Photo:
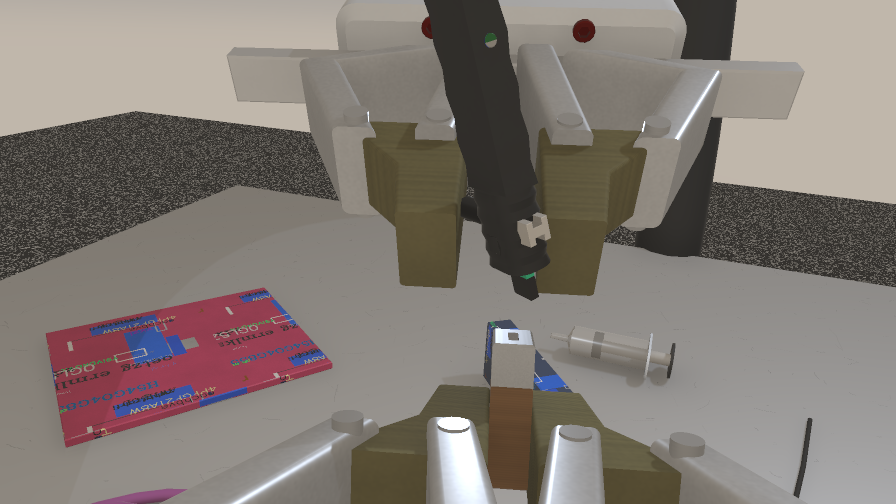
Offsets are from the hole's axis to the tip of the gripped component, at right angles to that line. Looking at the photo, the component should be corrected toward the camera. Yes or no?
No

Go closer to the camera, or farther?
Farther.

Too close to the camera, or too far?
Too close.

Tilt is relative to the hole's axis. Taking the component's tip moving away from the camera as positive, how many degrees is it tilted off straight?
17°

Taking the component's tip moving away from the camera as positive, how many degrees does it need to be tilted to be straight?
-17°

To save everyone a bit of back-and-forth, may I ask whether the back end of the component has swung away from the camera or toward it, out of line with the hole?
Toward

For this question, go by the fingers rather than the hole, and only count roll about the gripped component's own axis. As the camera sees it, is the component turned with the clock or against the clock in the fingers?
against

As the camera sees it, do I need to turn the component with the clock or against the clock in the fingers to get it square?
with

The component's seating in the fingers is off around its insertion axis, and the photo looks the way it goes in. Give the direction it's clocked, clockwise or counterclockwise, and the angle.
counterclockwise, 35°

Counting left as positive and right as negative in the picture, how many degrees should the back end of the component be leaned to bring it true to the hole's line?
-14°

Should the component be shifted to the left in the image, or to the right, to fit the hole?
It should be shifted to the left.

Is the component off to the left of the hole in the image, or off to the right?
It's off to the right.

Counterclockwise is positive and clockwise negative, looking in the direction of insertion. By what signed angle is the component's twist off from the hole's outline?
+32°

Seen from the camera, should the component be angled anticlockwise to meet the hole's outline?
No
